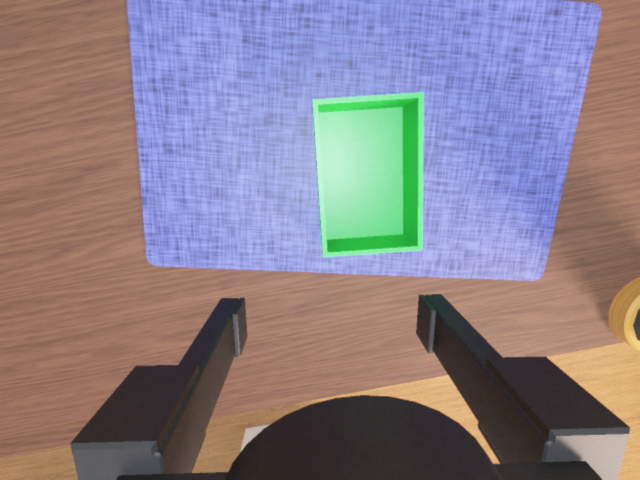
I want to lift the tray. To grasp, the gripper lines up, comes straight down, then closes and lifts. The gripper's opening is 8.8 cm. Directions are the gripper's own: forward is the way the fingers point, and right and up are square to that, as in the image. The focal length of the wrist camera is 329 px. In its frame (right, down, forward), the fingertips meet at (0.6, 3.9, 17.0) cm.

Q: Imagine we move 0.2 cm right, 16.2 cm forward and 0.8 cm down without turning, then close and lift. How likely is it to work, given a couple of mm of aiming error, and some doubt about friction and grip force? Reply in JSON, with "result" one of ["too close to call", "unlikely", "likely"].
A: {"result": "unlikely"}
